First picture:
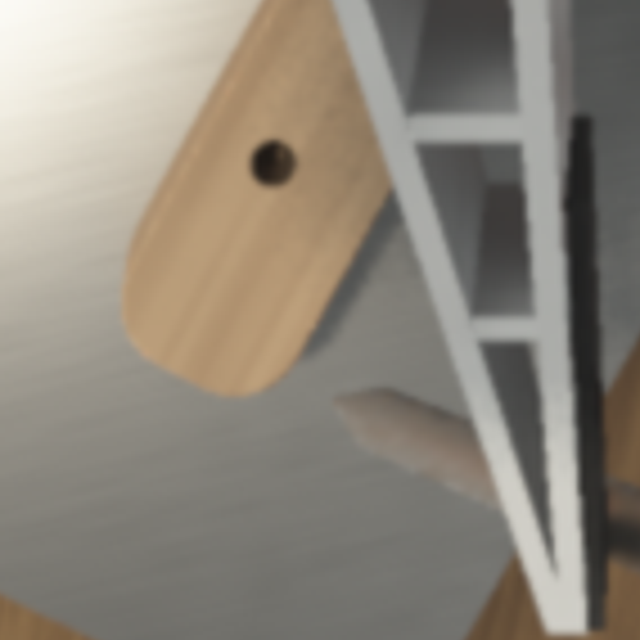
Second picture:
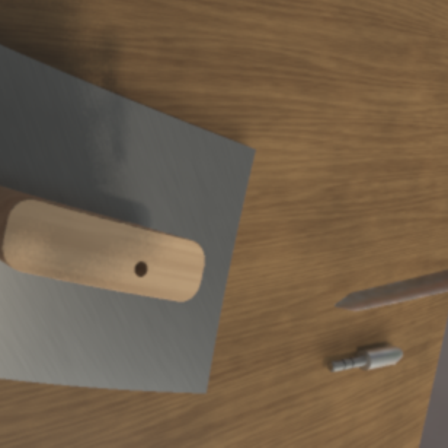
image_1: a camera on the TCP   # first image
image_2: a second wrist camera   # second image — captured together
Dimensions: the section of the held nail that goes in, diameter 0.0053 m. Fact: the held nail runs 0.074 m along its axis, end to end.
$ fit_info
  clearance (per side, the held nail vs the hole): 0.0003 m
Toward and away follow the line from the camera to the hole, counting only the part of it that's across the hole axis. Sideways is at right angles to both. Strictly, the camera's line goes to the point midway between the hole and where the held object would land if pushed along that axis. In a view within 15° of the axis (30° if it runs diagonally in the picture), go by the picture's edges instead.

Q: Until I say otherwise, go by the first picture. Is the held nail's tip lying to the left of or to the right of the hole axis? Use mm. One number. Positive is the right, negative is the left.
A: 1.3
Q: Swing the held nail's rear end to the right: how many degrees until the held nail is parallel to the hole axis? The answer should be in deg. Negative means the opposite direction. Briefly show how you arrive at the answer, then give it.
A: Tip at (336, 401)
30 mm back along its center line: (515, 477)
If it were straight, that would be at (368, 491)
The difference has a component of 151.1 px to the right
At about 13.98 px/mm, that's 151.1 / 13.98 = 10.8 mm
Its rear end leans asin(10.8 / 30) = 21° that way, so its tip points to the left
Answer: -21
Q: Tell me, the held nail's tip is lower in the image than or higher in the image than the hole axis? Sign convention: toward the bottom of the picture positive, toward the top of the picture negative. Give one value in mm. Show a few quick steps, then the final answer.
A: Tip at (336, 401), hole at (273, 163)
Gap along the axis ≈ 85.9 mm
Pushed straight in, it lands at (286, 254)
Its miss has a component of 91.1 px toward the bottom of the picture
Scale that way ≈ 8.07 px/mm
Offset = 91.1 / 8.07 = 11.3 mm
Answer: 11.3
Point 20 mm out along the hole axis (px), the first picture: (280, 181)
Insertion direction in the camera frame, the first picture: [-0.23, -0.29, 0.93]
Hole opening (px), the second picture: (141, 269)
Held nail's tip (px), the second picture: (335, 305)
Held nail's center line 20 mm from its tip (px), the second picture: (384, 295)
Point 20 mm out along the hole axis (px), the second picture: (171, 280)
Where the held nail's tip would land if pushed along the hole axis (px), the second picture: (164, 254)
